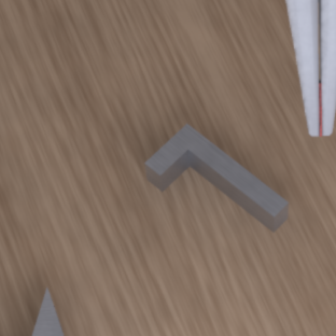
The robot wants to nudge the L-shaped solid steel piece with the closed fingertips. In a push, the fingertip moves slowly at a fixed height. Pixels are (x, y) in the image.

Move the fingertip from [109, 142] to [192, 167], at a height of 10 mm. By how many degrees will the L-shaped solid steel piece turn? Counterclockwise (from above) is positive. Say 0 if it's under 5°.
0
